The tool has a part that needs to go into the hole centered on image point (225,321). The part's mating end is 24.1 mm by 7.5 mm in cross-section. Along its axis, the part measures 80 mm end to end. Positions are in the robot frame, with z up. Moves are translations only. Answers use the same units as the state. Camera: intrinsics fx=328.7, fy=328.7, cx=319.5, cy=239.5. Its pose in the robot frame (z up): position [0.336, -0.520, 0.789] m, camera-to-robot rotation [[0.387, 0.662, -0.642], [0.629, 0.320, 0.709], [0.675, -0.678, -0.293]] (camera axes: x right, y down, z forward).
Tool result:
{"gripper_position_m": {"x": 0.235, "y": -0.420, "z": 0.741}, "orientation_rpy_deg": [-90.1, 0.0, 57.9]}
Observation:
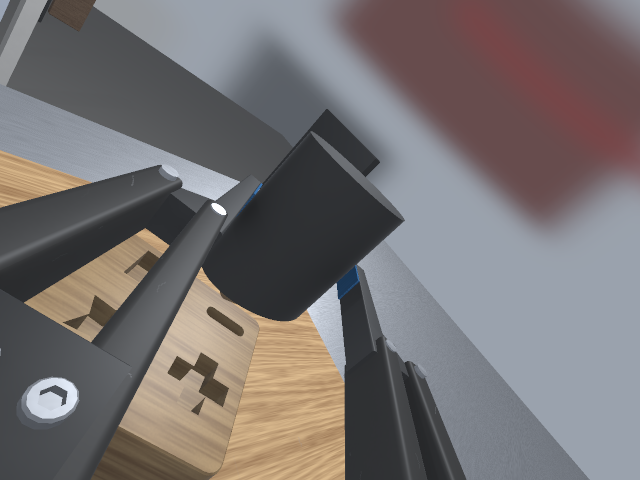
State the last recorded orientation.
[-90.1, 0.0, 57.9]
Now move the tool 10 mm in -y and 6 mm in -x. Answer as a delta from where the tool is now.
{"x": -0.006, "y": -0.010, "z": 0.000}
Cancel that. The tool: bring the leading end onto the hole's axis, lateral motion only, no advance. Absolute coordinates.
{"x": 0.226, "y": -0.407, "z": 0.741}
